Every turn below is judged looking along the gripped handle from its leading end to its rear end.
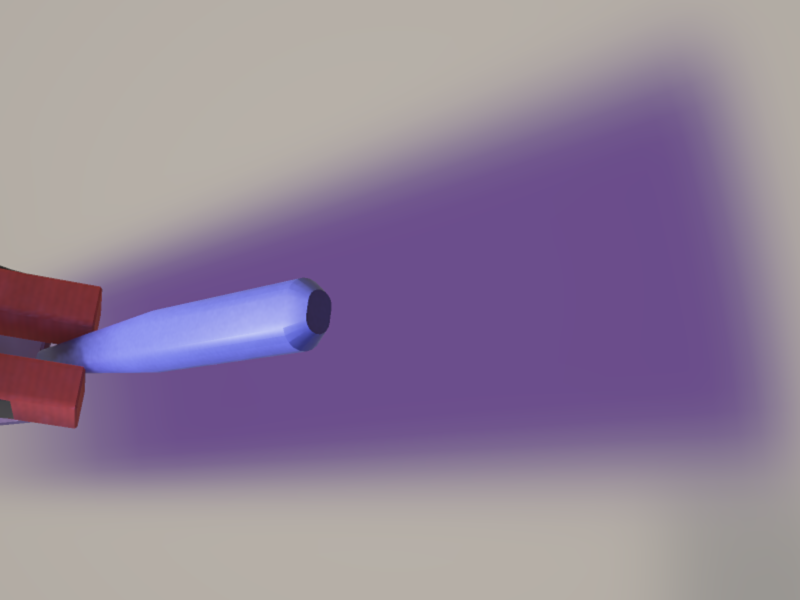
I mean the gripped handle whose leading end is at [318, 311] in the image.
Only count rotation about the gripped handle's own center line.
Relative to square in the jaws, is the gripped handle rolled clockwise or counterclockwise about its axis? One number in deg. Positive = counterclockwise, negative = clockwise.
4
